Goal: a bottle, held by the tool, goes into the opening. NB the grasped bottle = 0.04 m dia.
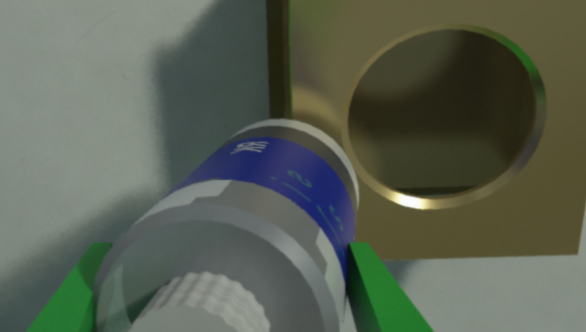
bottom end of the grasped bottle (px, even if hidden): (282, 191)
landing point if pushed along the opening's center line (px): (281, 181)
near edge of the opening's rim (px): (420, 36)
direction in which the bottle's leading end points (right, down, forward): [0.21, -0.12, 0.97]
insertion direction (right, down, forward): [0.02, -0.38, 0.92]

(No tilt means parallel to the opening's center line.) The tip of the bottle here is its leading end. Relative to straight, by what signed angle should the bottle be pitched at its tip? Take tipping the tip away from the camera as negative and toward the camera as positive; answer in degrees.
+18°
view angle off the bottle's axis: 17°
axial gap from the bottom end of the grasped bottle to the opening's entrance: 5.8 mm

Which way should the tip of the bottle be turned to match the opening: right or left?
Left

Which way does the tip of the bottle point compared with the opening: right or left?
Right

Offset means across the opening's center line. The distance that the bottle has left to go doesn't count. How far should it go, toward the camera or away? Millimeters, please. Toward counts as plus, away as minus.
+3.5 mm

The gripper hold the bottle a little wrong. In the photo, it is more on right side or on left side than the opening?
Left side
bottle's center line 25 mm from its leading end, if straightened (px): (287, 246)
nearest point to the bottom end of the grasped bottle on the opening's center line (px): (448, 130)
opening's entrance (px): (442, 121)
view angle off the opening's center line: 29°
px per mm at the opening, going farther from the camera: 3.4
